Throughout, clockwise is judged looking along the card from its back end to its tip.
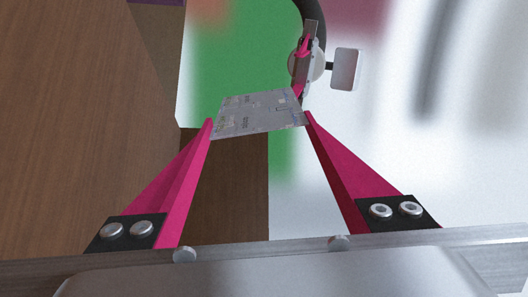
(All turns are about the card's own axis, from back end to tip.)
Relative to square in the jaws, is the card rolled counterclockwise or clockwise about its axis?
Counterclockwise

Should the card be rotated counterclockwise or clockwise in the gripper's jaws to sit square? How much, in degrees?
Clockwise, 5°
